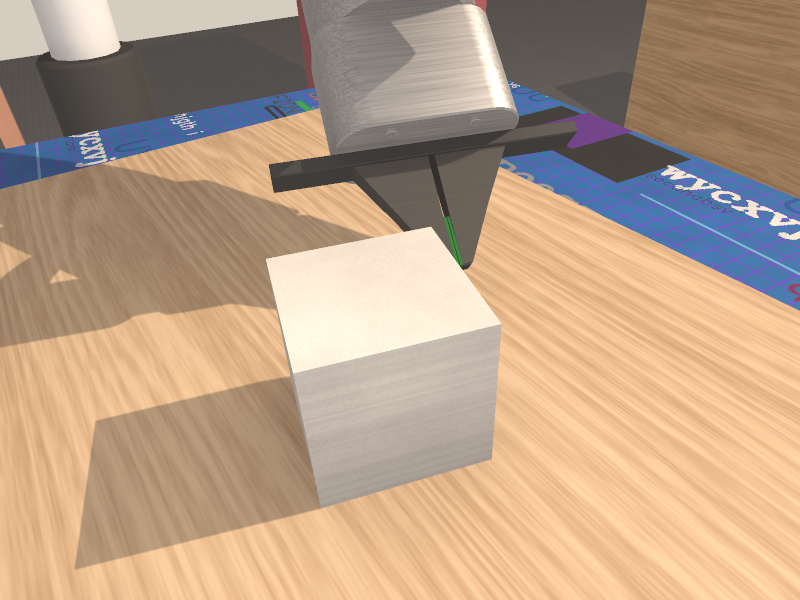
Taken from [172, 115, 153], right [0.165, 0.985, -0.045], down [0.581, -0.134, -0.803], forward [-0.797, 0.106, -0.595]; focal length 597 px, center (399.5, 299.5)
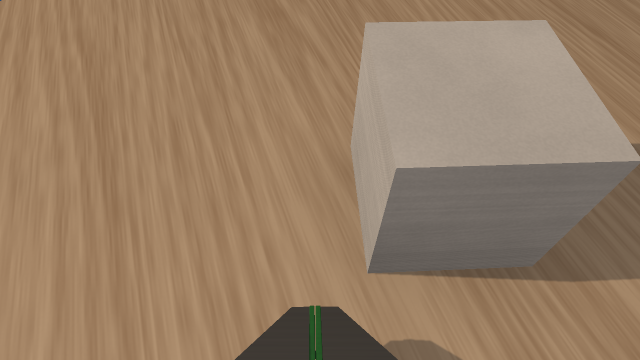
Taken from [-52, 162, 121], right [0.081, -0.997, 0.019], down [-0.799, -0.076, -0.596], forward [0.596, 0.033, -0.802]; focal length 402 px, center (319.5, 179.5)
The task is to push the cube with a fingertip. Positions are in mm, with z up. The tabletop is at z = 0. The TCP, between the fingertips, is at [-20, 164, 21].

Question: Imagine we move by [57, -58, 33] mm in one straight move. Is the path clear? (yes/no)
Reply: no

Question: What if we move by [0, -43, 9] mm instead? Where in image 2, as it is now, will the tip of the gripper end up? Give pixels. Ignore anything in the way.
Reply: [505, 322]
